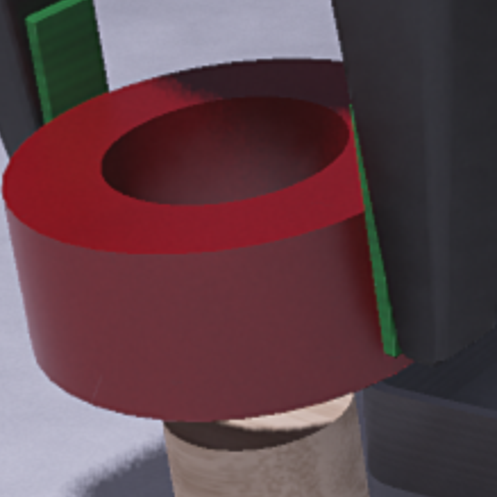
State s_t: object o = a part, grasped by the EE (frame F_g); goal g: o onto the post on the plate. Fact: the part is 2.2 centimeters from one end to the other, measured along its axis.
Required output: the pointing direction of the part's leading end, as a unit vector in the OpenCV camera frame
[0.14, 0.93, 0.34]

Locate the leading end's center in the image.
(249, 306)

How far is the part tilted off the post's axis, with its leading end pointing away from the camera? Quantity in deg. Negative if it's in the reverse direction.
0

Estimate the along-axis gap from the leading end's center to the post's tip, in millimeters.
13.0 mm

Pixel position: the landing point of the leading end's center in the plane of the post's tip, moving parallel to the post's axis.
(264, 398)

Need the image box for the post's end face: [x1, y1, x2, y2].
[161, 350, 353, 450]

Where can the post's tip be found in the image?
(256, 398)

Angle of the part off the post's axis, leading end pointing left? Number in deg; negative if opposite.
0

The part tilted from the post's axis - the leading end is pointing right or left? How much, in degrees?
0°
